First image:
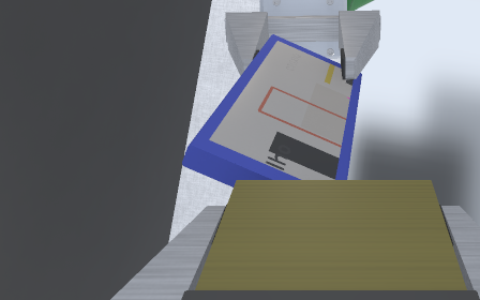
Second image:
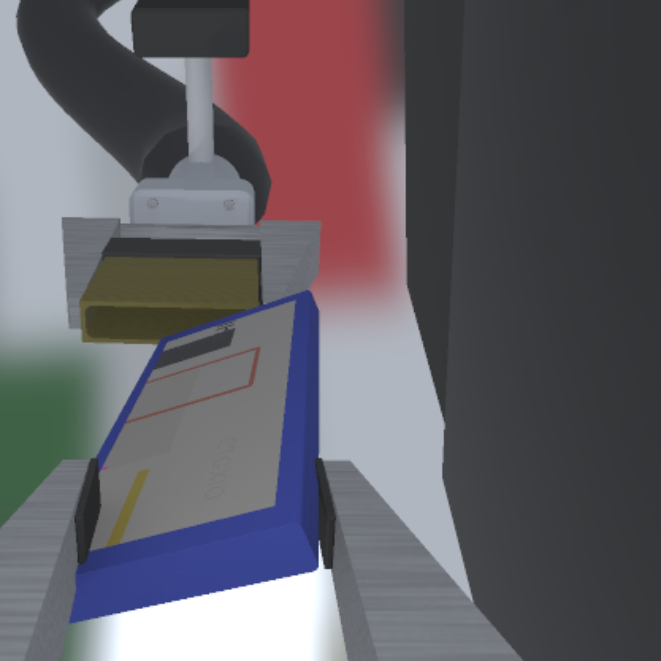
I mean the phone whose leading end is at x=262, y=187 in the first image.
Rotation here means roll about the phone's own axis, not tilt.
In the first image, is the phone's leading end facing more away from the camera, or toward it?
toward
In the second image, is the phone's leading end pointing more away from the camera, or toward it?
away
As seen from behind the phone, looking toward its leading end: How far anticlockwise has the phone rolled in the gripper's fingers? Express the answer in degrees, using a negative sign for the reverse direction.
23.1
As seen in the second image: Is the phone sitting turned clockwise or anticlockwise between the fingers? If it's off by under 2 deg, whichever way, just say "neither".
anticlockwise
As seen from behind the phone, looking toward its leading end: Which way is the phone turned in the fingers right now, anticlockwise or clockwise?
anticlockwise
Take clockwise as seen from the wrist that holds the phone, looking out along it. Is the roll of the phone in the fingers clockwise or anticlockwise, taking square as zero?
anticlockwise
